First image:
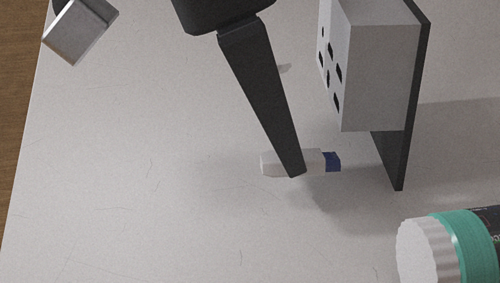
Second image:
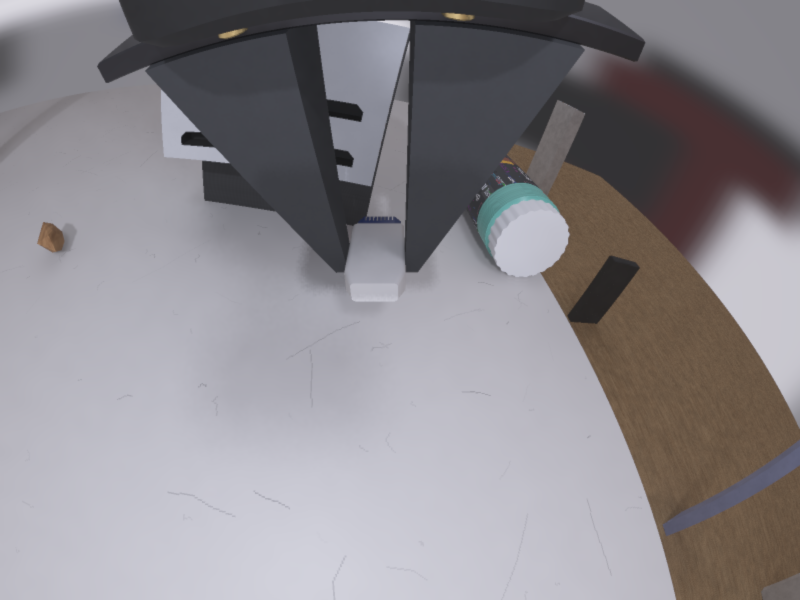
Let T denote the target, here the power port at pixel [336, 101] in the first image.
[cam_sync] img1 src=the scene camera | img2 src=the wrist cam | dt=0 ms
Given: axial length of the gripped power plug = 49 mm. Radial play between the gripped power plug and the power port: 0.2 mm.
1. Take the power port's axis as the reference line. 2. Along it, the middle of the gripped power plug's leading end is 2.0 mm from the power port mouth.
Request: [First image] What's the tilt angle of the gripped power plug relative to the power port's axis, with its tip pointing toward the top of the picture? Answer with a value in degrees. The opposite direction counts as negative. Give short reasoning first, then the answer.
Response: Tip at [337, 160]
30 mm back along its center line: [291, 162]
If it were straight, that would be at [291, 161]
The difference has a component of 0.8 px toward the bottom of the picture
At about 1.56 px/mm, that's 0.8 / 1.56 = 0.5 mm
Its back end leans asin(0.5 / 30) = 1° that way, so its tip points toward the top of the picture
So: 1
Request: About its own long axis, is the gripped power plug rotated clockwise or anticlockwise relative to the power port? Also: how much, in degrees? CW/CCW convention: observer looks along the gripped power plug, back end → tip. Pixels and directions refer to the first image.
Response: 13° anticlockwise
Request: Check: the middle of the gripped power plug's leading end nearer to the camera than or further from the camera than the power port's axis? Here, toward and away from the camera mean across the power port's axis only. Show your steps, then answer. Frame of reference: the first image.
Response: The first image: tip at [337, 160], power port at [336, 101]
The second image: tip at [379, 222], power port at [330, 155]
Let g be the gap along the axis, d the offset away from the first image's camera, and s the offset downward in the first image
s ≈ 38.1 mm
In the first image it looks -0.1 mm out along the axis: 0.98 g + 0.19 d - 0.01 s = -0.1
In the second image it looks 15.2 mm out along the axis: 0.38 g + 0.74 d + 0.56 s = 15.2
Solving: g = 2.1 mm, d = -9.4 mm
So: Nearer
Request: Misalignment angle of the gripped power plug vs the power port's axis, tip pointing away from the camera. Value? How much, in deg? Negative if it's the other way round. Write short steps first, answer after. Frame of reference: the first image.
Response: If it were straight, the gripped power plug would be seen about 79° from end-on
It's seen about 78° from end-on
Its back end leans 79 - 78 = 1° nearer to the camera, so its tip points further from the camera
So: 1
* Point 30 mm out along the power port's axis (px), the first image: [291, 102]
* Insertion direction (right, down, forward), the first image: [1.00, -0.03, 0.05]
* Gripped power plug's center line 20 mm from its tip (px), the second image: [377, 246]
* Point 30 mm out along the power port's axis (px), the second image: [314, 182]
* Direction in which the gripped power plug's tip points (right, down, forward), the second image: [0.00, -0.68, 0.73]
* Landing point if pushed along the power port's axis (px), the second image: [379, 220]
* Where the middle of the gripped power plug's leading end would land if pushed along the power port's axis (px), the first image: [340, 160]
